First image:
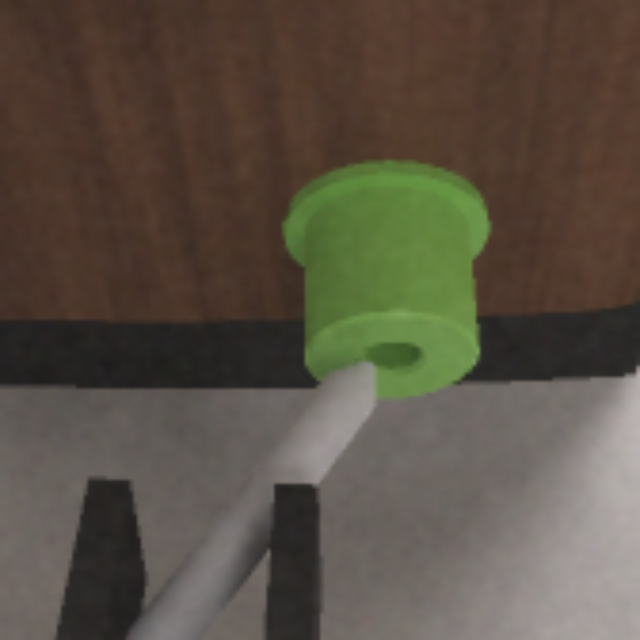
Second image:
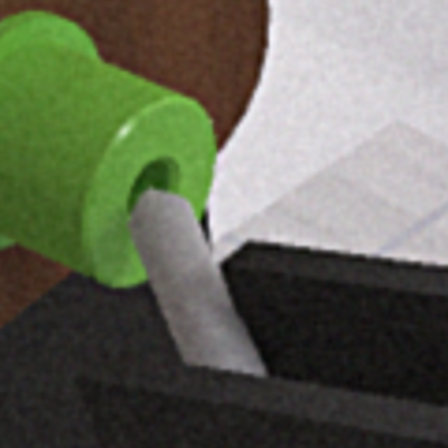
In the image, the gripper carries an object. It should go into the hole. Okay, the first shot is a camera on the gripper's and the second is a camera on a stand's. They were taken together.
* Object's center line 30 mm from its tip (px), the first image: x=175, y=621
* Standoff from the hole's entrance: 1.6 mm
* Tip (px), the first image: x=369, y=365
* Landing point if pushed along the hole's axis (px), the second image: x=134, y=189
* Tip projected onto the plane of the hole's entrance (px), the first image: x=369, y=350
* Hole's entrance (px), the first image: x=392, y=359

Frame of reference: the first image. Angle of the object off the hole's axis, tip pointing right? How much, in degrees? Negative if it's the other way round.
+34.7

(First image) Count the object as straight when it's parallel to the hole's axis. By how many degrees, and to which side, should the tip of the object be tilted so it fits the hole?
34.7° to the left
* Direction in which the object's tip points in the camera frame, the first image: [0.55, -0.62, 0.56]
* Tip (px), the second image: x=149, y=196
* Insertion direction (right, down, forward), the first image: [-0.03, -0.71, 0.70]

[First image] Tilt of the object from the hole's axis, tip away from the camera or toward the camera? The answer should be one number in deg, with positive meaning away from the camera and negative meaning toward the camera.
-1.4

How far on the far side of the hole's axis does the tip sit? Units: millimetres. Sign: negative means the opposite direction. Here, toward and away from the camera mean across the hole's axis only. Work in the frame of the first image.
-1.9

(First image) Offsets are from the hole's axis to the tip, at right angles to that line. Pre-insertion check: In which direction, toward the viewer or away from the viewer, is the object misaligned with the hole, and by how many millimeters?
Toward the viewer, 1.9 mm
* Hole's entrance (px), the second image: x=153, y=194
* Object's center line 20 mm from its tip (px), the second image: x=219, y=353
